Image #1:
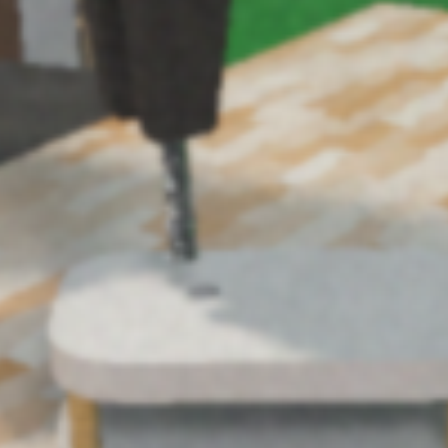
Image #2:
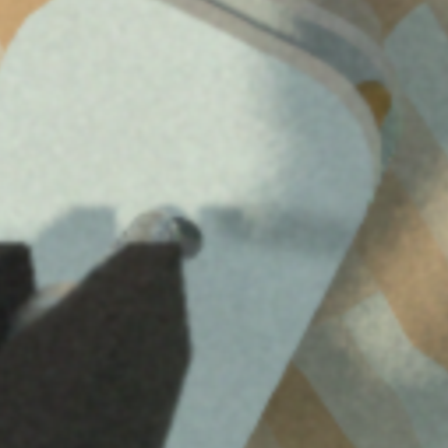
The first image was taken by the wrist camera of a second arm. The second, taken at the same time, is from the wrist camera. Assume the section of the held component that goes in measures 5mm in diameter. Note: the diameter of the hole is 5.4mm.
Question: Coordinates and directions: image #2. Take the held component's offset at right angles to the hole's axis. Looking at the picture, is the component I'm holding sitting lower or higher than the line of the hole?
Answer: higher

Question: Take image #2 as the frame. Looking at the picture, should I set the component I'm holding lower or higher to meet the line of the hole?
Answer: lower

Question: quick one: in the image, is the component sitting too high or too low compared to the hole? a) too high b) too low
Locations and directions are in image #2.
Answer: a
